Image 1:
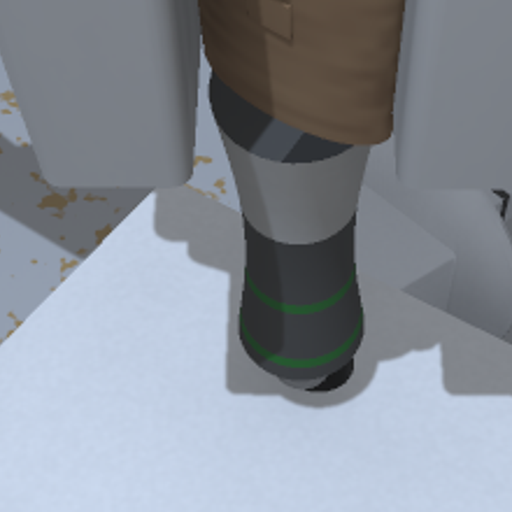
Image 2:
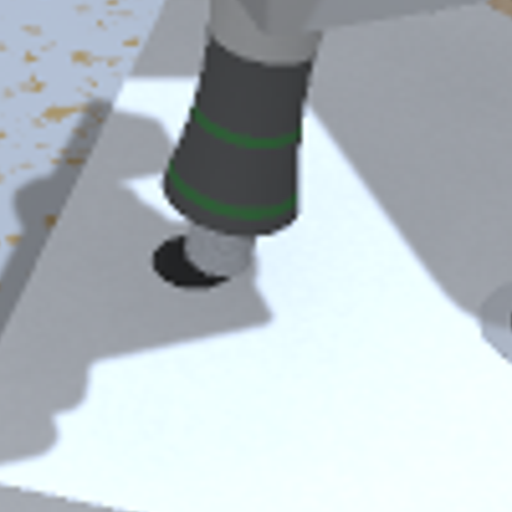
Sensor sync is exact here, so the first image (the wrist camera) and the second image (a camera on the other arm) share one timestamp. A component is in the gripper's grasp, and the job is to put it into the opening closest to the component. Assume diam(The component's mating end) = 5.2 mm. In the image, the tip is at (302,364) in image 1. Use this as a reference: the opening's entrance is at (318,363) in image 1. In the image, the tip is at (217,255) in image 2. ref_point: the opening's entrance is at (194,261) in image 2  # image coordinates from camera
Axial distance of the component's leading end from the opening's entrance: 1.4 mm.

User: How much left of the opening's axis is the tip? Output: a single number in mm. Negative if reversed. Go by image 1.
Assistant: 1.5
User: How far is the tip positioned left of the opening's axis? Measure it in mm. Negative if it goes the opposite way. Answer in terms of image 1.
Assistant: 1.5
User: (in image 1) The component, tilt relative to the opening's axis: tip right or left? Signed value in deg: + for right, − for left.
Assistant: 1
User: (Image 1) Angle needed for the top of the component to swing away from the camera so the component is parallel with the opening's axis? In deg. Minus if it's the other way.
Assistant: 9
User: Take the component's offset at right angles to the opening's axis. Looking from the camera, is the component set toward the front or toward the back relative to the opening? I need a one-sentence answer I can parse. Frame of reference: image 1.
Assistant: It is set toward the front.
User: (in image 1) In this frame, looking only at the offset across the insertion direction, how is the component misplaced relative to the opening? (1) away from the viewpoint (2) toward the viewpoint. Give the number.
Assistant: 2
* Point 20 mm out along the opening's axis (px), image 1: (325,156)
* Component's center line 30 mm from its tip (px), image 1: (296,46)
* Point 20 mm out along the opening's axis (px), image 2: (199,38)
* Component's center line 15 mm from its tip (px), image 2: (252,87)
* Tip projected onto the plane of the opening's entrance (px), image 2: (217,270)
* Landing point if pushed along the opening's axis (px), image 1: (301,375)
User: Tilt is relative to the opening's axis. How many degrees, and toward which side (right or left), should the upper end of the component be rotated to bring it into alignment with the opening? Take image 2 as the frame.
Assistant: 9° to the left
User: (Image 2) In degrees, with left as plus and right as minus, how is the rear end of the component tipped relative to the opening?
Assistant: -9°
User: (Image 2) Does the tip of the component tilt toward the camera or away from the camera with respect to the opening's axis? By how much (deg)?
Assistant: Toward, 2 degrees
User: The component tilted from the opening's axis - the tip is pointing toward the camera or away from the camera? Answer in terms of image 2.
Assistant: Toward
